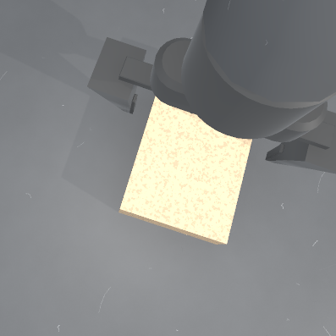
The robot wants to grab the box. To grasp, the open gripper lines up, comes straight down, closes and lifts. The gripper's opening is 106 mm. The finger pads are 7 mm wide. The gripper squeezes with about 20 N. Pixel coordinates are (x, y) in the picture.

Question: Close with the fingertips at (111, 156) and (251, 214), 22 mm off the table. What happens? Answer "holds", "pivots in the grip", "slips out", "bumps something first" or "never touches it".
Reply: holds
